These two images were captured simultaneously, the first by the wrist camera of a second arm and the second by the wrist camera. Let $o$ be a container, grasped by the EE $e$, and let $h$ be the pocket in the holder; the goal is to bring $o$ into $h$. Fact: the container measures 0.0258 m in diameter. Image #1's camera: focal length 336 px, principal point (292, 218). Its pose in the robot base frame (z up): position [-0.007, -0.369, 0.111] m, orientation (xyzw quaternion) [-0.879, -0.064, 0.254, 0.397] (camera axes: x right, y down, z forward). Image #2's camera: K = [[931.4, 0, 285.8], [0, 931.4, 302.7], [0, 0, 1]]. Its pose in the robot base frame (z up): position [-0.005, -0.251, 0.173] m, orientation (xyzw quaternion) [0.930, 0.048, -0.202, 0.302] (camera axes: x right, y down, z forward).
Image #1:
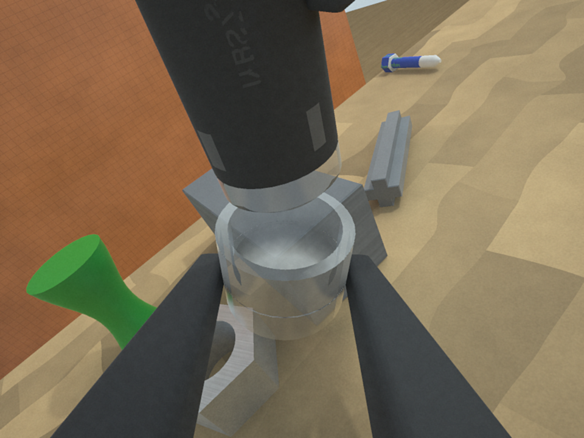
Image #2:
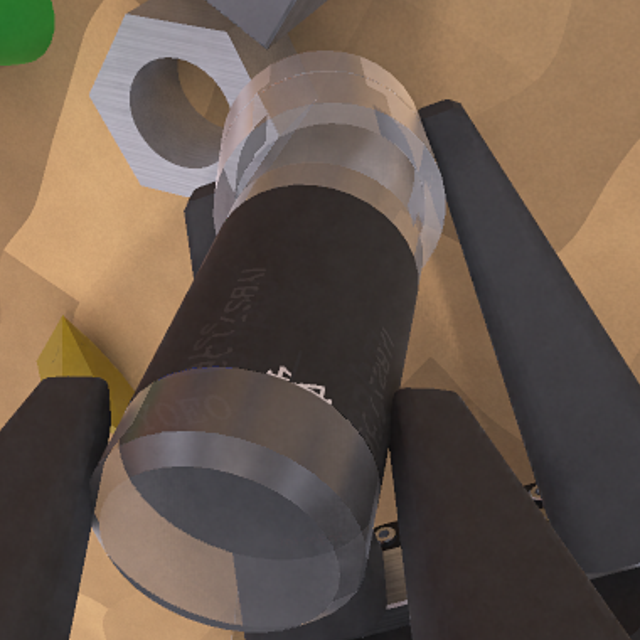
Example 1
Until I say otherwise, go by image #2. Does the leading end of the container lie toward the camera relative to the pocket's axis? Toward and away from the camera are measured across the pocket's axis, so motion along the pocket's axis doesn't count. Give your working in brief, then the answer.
Image #2: leading end at (325, 244), pocket at (329, 214)
Image #1: leading end at (283, 179), pocket at (285, 225)
Let g be the gap along the axis, d the offset away from image #2's camera, and s the offset to the right in image #2
s ≈ -1.0 mm
In image #2 it looks 3.7 mm out along the axis: 0.44 g + 0.9 d + 0.01 s = 3.7
In image #1 it looks 9.9 mm out along the axis: 0.73 g - 0.66 d - 0.17 s = 9.9
Solving: g = 11.8 mm, d = -1.7 mm
Answer: Yes
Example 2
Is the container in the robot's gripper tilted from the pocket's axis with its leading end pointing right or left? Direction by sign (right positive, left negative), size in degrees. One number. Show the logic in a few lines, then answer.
Leading end at (325, 244)
50 mm back along its center line: (219, 547)
If it were straight, that would be at (351, 522)
The difference has a component of 135.9 px left
At about 11.56 px/mm, that's 135.9 / 11.56 = 11.8 mm
Its rear end leans asin(11.8 / 50) = 14° that way, so its leading end points right
Answer: +14
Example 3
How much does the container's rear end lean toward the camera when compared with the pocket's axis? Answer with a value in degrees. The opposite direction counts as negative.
-4
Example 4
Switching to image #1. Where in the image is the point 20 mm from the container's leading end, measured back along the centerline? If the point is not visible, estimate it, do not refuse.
(256, 89)
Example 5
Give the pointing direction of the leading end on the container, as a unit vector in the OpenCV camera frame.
[0.22, 0.73, 0.65]
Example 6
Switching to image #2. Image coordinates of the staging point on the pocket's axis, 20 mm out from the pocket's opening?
(337, 286)
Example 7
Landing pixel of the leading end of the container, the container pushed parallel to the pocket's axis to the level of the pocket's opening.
(321, 204)
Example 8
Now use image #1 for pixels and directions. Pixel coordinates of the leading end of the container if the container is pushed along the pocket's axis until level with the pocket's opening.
(283, 219)
